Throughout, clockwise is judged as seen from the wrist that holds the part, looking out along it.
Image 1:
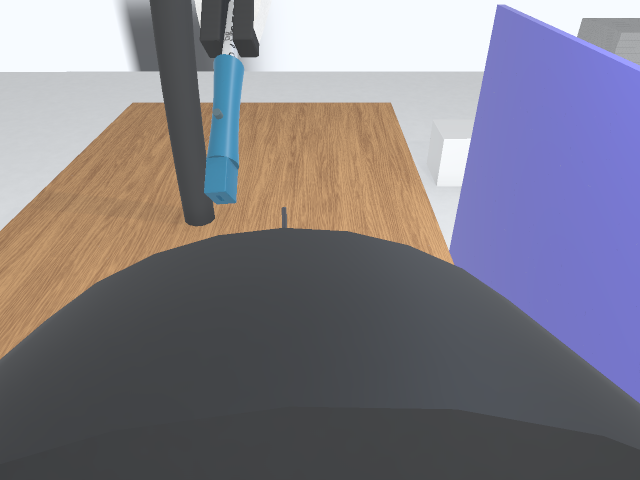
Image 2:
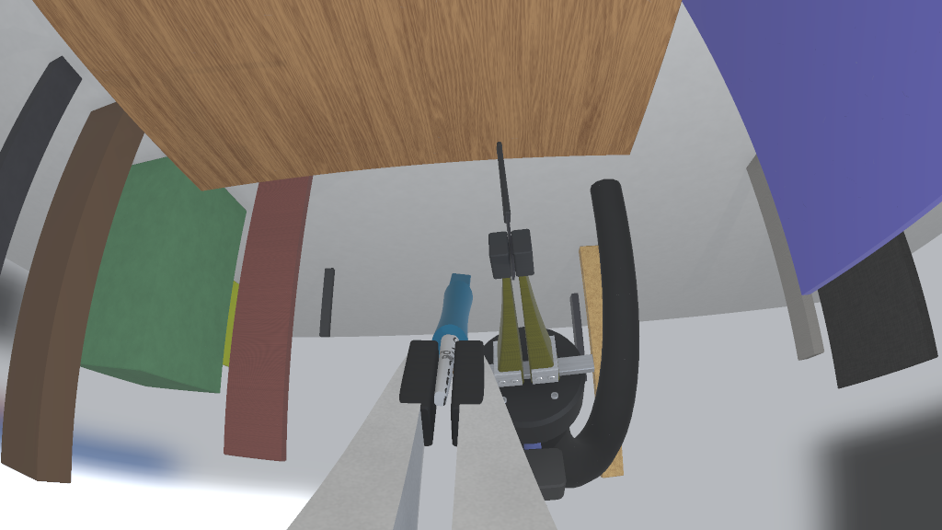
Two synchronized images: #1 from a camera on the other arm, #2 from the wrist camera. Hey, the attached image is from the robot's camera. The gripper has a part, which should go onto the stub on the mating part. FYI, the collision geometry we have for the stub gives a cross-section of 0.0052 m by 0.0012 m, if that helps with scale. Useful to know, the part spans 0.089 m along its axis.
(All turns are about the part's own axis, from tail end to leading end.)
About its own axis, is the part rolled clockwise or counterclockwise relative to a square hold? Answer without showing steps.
clockwise

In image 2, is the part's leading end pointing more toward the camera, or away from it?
away
